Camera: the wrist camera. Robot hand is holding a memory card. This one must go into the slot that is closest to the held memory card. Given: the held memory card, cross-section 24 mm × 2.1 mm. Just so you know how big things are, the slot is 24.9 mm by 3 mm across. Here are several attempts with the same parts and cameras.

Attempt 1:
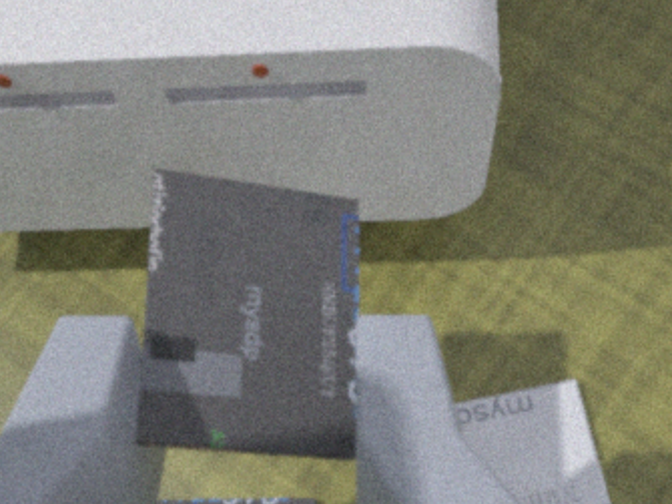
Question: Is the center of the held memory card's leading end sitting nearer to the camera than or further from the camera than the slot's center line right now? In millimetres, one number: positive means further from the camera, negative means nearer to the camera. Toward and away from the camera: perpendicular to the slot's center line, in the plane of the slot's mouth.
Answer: -1.8
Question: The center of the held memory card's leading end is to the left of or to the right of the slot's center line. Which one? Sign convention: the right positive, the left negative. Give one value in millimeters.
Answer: -0.5
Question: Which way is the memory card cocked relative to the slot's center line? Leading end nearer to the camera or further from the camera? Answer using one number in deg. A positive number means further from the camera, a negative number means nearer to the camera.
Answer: 0
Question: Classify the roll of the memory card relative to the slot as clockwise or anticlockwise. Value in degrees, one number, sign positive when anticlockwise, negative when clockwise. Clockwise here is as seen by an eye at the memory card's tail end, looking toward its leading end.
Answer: -19
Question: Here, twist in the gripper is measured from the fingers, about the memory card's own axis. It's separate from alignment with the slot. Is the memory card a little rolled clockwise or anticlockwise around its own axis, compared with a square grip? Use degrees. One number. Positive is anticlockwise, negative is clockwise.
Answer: -17
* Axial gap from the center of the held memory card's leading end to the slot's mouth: 14.2 mm

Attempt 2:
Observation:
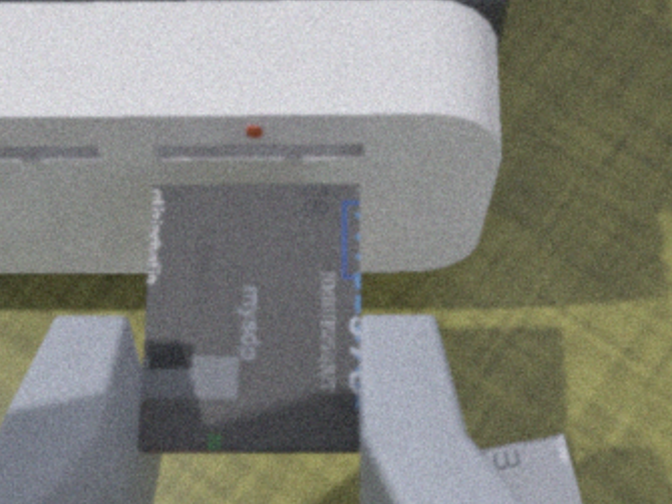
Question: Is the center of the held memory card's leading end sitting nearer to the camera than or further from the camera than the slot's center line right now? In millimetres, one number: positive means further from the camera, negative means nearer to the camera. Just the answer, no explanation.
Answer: 0.0
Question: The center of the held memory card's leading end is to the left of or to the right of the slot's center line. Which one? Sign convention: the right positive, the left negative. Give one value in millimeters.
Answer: 0.0
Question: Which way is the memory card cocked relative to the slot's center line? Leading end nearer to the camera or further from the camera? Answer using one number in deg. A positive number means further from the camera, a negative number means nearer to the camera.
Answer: 0
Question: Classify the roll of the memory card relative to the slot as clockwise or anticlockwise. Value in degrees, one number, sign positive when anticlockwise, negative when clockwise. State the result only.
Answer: 0
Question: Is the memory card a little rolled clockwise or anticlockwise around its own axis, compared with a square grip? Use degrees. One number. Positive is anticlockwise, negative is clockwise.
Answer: 0
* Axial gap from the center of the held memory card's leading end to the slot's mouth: 4.7 mm

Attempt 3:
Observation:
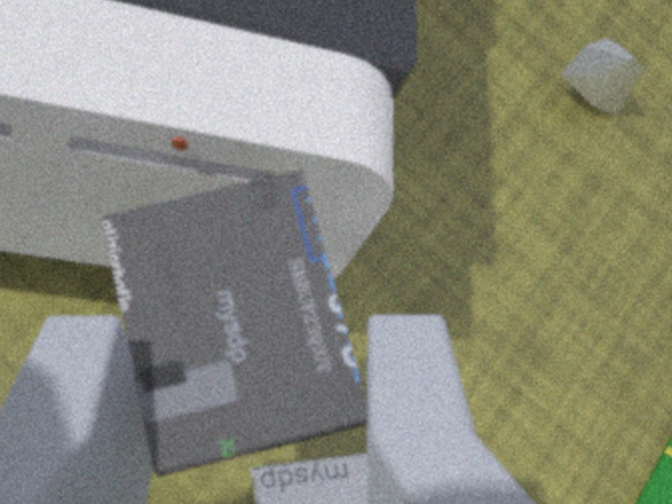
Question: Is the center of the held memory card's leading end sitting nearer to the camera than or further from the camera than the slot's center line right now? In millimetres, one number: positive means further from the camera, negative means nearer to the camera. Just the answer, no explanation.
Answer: -4.0
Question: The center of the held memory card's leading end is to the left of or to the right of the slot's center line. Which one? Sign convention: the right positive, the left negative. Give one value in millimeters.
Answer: +3.7
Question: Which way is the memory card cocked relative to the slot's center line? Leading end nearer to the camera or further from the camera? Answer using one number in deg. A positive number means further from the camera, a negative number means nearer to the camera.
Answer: +5
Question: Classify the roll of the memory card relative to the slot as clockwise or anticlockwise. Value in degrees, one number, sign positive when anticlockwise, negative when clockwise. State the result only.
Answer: +19
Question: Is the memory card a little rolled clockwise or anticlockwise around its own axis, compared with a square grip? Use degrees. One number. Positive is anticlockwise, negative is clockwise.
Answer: 0
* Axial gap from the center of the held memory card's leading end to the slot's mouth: 6.6 mm

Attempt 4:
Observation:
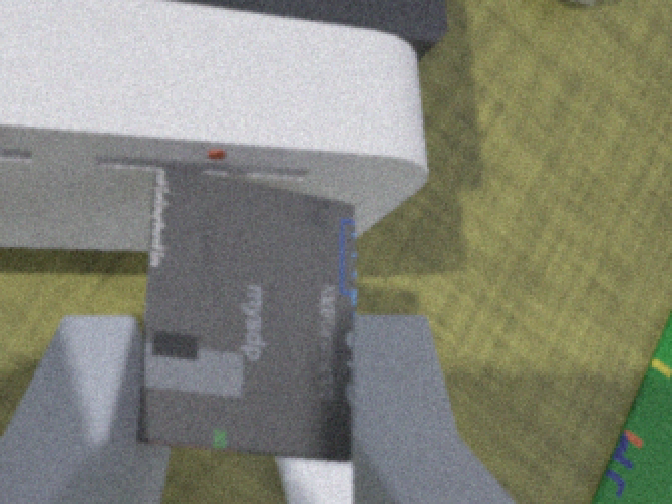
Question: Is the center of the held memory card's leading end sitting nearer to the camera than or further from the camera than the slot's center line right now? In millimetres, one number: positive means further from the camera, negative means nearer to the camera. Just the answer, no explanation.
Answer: +1.5
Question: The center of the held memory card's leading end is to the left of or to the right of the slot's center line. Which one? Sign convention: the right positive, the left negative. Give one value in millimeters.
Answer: +5.8
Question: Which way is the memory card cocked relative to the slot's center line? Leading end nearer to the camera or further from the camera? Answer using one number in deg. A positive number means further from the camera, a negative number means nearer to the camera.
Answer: +10
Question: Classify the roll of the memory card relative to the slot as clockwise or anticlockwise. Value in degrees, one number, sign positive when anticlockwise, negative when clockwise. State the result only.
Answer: +1
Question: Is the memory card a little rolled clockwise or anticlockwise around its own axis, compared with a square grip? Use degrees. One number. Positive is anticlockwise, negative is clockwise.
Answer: -23
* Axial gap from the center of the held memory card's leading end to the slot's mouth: 2.1 mm

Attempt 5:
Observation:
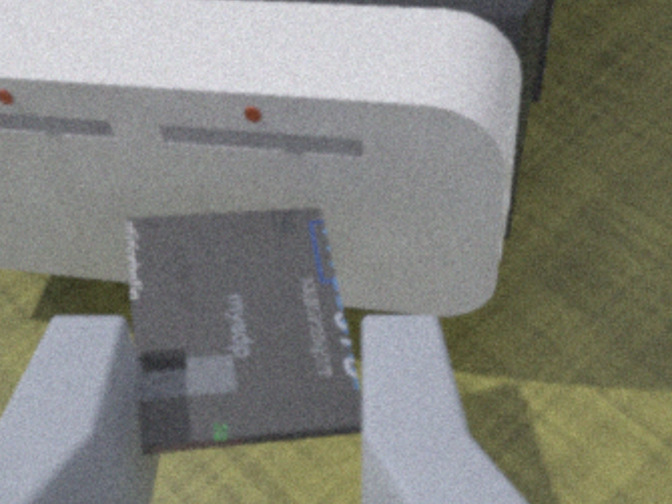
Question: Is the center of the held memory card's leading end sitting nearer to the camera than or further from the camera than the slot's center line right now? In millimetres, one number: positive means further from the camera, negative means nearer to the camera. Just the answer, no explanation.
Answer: +8.1
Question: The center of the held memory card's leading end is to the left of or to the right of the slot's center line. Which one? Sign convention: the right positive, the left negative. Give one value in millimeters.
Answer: -1.2
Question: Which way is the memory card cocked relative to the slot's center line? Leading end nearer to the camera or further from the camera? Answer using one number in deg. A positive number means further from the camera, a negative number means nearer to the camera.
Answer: +10
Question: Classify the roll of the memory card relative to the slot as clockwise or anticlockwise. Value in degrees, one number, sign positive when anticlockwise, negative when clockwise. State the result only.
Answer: -12
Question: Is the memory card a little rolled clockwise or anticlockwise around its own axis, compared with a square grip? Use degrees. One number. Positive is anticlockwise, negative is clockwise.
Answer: -7
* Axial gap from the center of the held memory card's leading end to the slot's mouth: 6.0 mm

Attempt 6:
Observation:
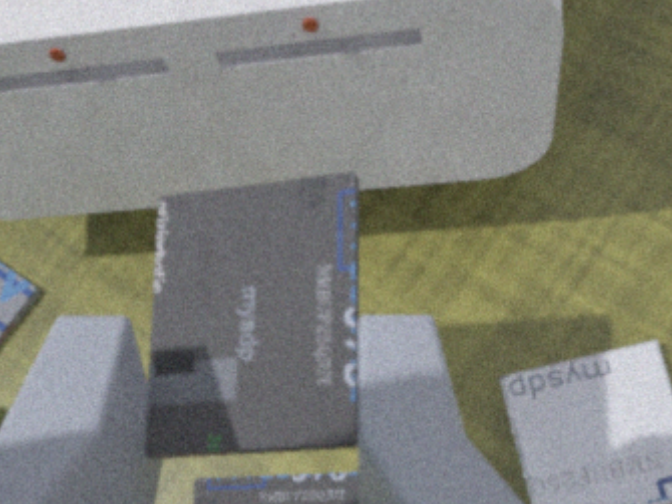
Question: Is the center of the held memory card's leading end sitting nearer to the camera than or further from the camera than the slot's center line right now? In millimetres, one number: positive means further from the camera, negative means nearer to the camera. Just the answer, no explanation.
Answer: +2.3
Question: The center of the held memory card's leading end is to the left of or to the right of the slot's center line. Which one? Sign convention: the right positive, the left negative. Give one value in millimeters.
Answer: -6.8
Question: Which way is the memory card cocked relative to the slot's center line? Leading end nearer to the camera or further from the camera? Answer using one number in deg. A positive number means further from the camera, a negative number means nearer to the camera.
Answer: 0
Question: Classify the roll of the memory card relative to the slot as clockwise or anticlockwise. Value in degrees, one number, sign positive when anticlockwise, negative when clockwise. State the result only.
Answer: +4
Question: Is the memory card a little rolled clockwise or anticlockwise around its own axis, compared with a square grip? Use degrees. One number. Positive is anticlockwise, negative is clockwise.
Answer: +12
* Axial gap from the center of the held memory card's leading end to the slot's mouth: 17.6 mm

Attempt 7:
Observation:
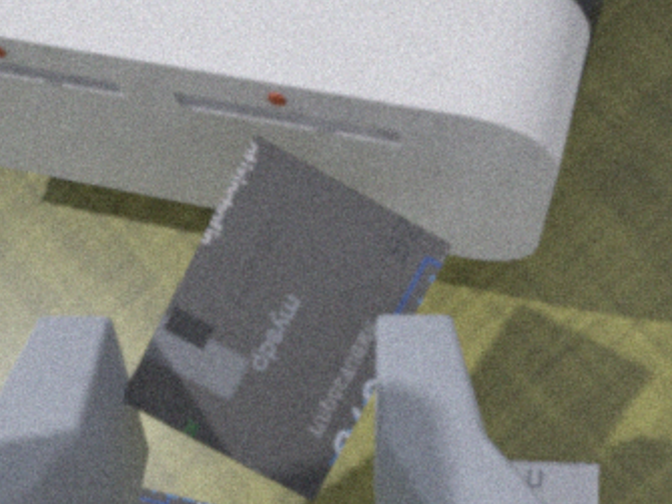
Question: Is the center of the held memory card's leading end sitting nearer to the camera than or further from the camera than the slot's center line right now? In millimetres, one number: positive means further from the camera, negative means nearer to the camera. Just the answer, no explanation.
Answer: +1.1
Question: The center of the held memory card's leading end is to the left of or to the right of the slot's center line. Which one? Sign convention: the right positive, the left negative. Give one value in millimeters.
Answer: +9.1
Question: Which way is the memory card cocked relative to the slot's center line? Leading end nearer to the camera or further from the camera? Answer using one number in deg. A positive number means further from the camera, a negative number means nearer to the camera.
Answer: -12
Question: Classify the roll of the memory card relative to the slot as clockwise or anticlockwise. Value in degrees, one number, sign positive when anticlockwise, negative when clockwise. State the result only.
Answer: -13
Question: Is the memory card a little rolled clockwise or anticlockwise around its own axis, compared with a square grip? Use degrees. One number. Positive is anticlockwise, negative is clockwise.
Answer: -2
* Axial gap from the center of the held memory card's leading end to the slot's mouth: 5.1 mm

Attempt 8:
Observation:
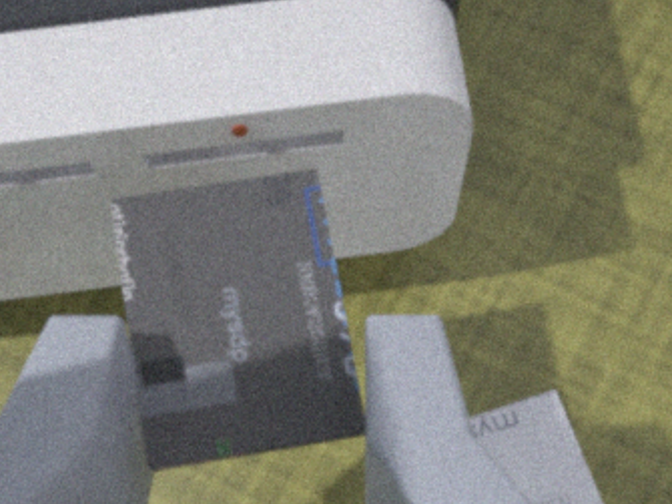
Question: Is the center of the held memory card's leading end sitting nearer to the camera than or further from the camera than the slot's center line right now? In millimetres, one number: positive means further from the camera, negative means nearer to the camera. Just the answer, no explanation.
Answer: -5.0
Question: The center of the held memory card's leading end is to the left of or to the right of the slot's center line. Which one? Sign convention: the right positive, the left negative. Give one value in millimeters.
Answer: -3.9
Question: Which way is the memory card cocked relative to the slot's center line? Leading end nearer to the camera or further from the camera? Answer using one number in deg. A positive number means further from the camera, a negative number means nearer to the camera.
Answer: -2
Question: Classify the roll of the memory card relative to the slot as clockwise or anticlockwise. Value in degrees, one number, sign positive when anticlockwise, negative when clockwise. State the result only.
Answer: -2
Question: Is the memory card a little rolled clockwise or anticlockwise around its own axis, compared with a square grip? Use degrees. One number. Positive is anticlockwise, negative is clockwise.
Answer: -3
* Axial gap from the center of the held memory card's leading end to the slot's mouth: 8.0 mm
